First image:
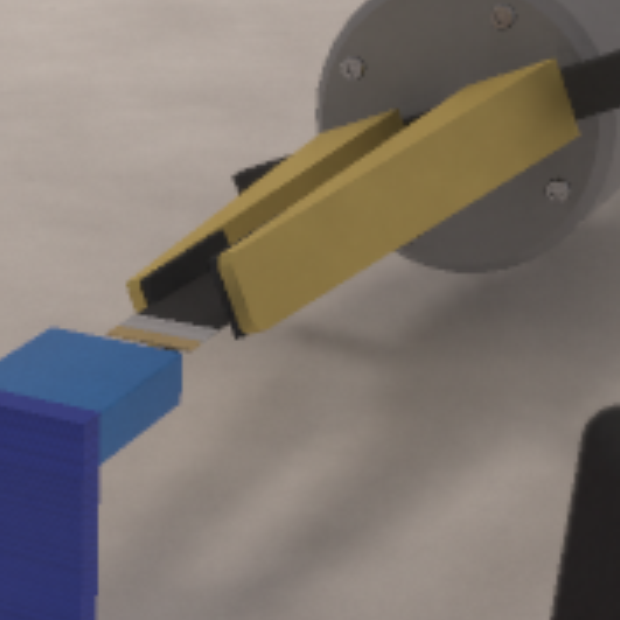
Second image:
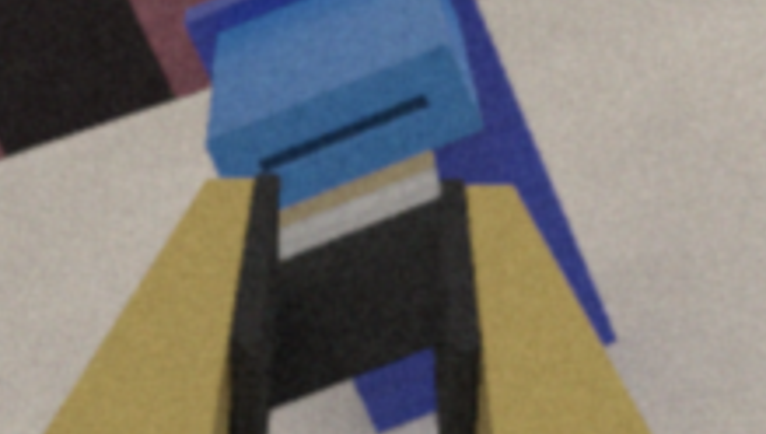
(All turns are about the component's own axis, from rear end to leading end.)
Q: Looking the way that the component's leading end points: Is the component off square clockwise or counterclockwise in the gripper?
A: counterclockwise
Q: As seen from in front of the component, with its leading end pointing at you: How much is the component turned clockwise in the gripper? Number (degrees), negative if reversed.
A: 24
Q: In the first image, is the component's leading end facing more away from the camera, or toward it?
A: toward
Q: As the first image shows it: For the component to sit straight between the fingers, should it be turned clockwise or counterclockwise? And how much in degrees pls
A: 24° counterclockwise
